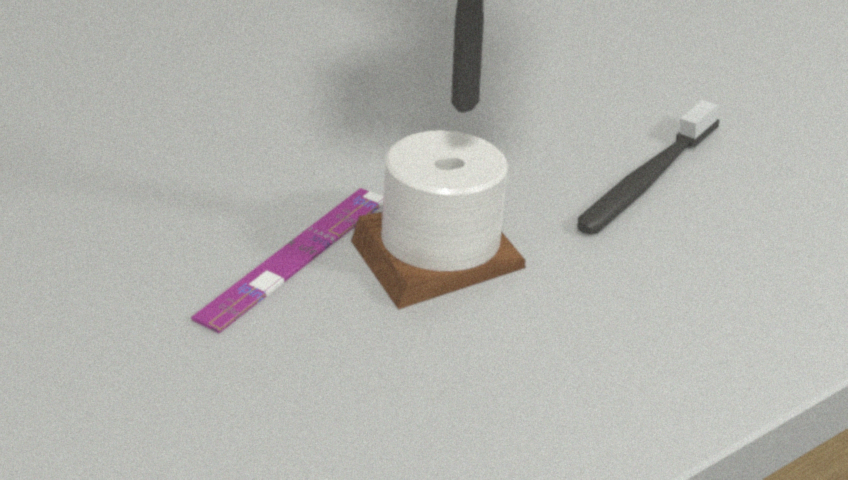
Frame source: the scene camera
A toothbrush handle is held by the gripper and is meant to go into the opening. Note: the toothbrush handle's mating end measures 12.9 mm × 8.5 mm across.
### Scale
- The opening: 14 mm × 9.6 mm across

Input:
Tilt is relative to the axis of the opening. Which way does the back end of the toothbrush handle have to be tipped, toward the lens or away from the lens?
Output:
Away from the lens
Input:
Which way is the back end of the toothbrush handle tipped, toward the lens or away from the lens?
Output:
Toward the lens
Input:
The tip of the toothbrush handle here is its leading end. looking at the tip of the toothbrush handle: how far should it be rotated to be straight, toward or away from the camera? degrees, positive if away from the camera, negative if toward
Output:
-5°
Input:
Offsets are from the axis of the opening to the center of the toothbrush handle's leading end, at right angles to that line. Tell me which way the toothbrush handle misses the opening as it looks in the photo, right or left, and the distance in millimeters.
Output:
Right, 4.8 millimeters
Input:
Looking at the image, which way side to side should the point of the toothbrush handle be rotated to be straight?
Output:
Left
